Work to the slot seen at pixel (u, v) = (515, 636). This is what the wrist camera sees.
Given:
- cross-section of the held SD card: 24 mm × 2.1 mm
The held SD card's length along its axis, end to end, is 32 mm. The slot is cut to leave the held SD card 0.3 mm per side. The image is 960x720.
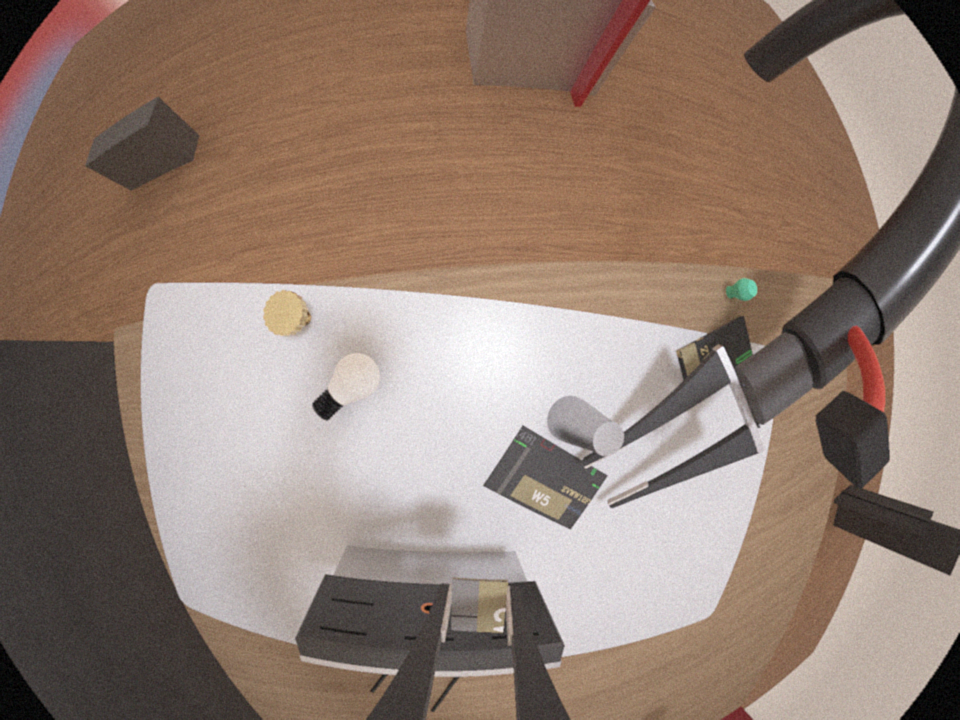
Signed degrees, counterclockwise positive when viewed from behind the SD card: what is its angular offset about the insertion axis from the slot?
-8
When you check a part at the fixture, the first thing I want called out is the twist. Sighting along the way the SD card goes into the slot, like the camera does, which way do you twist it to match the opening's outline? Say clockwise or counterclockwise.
counterclockwise
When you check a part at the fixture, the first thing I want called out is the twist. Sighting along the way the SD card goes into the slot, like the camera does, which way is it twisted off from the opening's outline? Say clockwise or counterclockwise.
clockwise
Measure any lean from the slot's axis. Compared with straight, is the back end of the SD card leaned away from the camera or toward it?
Away from the camera
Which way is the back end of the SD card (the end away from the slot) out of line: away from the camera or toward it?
Away from the camera
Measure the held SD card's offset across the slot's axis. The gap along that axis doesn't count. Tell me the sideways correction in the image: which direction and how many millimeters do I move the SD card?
Right, 19 mm
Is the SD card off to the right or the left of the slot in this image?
The left
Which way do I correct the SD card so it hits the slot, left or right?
right
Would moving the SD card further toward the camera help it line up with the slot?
No
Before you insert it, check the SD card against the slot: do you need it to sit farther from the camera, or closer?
Farther
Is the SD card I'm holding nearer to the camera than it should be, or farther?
It's nearer than it should be.
